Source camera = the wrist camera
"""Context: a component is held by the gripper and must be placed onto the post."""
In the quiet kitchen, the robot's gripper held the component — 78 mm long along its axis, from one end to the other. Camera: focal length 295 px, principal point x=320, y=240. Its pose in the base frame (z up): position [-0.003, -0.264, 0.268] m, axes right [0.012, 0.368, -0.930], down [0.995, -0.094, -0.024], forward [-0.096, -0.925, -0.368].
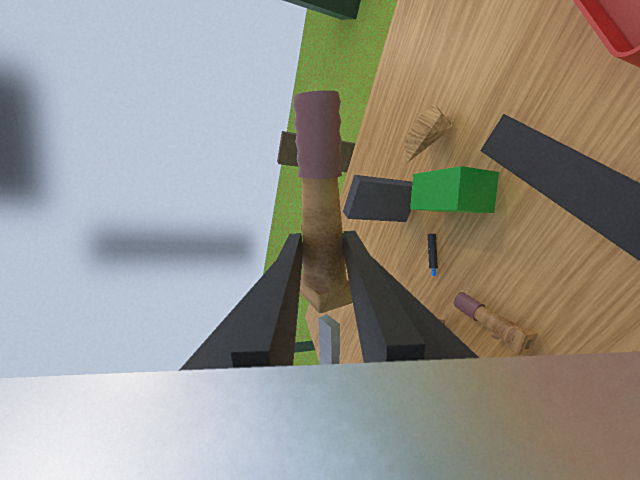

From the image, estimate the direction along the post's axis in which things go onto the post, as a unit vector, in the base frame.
[0.91, -0.38, -0.16]
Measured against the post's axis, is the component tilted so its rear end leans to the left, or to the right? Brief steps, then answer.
Leading end at x=325, y=297
50 mm back along its center line: x=319, y=177
If it were straight, that would be at x=323, y=177
The difference has a component of 3.8 px to the left
At about 2.72 px/mm, that's 3.8 / 2.72 = 1.4 mm
Its rear end leans asin(1.4 / 50) = 2° that way, so its leading end points to the right
Answer: left
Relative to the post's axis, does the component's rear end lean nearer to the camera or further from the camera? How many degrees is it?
nearer, 1°
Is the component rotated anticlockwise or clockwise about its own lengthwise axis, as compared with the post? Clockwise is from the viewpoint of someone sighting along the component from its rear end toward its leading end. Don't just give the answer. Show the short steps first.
Across its leading end, its midline runs from x=308, y=302 to x=341, y=292
Matched to the post, that would run from x=309, y=303 to x=339, y=291
So it's rolled about 8° clockwise
Answer: clockwise
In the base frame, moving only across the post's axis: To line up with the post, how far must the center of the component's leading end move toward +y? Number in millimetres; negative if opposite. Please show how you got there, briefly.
Move to the right ≈ 1.5 mm, along [0.00, 0.39, -0.92]
Move further from the camera ≈ -1.9 mm, along [-0.41, -0.84, -0.36]
y: 1.5 × 0.39 + -1.9 × -0.84 = 2.2 mm
Answer: 2.2
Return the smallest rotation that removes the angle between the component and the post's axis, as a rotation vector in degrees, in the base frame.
[-1, -2, 0]
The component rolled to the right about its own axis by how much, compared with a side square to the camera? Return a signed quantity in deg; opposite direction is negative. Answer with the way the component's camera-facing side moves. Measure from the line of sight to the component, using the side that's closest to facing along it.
26
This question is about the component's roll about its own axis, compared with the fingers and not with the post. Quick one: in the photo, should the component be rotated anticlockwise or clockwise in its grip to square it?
It should be rotated clockwise in its grip.
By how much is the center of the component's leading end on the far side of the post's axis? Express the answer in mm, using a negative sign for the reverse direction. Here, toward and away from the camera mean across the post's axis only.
1.9
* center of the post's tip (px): x=329, y=320
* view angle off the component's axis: 59°
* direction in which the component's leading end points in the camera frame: [0.05, 0.94, 0.33]
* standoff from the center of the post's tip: 10.1 mm
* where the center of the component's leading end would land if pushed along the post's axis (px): x=325, y=318
